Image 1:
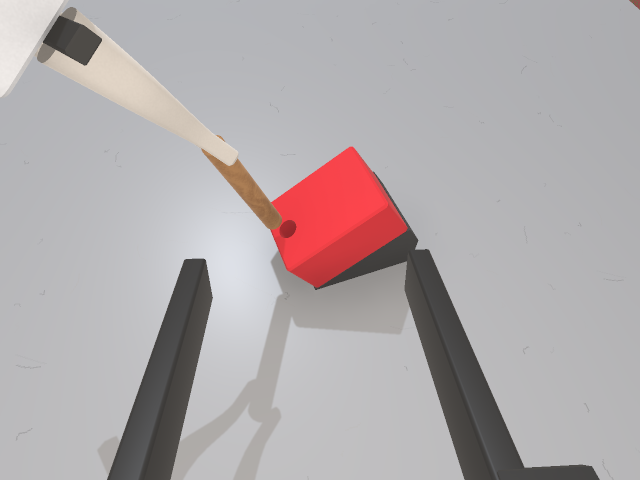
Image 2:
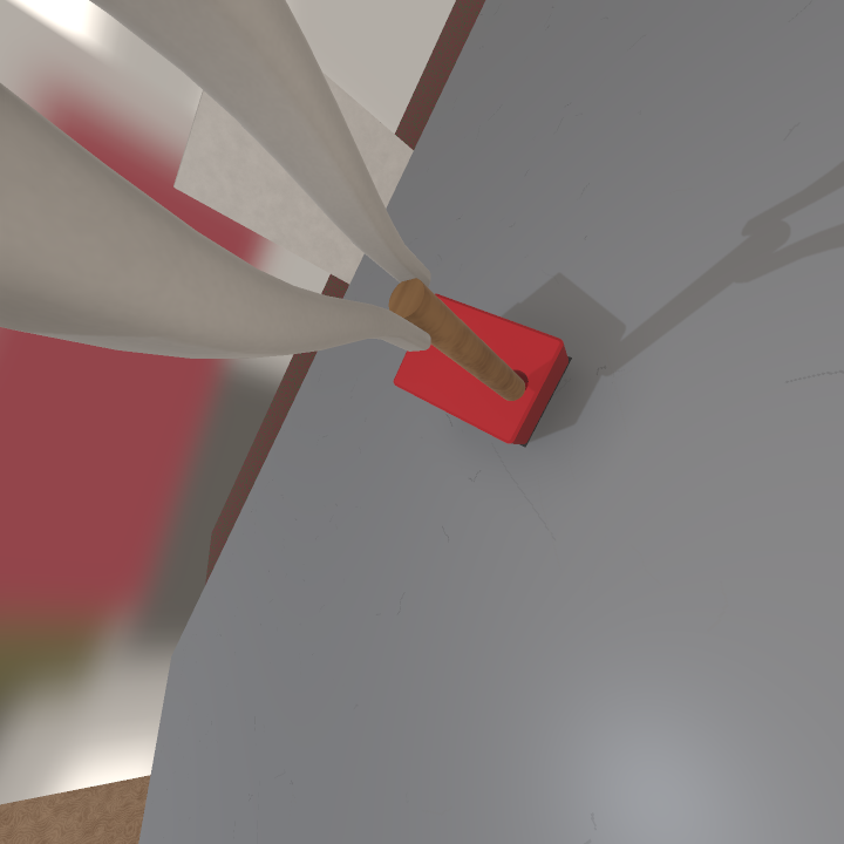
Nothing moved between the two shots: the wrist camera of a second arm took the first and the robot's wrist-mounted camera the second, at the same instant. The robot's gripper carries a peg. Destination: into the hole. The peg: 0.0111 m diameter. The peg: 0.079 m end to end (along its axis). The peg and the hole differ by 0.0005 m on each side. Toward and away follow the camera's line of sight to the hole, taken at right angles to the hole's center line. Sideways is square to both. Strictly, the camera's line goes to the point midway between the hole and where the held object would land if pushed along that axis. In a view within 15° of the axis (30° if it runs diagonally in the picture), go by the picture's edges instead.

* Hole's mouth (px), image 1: (287, 228)
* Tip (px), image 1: (273, 221)
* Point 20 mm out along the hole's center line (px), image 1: (270, 216)
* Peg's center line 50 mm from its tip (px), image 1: (239, 178)
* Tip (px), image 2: (512, 388)
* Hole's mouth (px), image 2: (514, 382)
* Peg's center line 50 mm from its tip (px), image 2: (459, 343)
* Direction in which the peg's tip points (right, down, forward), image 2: [0.54, 0.22, 0.81]
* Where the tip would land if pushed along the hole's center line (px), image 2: (517, 391)
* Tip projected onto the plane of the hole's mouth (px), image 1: (282, 227)
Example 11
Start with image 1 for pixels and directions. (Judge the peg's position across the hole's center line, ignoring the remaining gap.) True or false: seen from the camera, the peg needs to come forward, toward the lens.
True
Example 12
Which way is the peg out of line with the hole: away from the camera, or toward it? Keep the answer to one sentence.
It is out of line away from the camera.
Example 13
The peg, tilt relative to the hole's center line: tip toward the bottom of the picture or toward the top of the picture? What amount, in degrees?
Down, 9°
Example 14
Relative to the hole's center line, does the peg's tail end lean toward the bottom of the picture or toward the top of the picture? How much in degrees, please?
Up, 9°
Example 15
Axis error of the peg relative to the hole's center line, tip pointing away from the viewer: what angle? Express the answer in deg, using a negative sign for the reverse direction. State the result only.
9
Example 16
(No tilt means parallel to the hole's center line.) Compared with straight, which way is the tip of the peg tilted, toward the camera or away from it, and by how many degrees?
Away from the camera, 9°
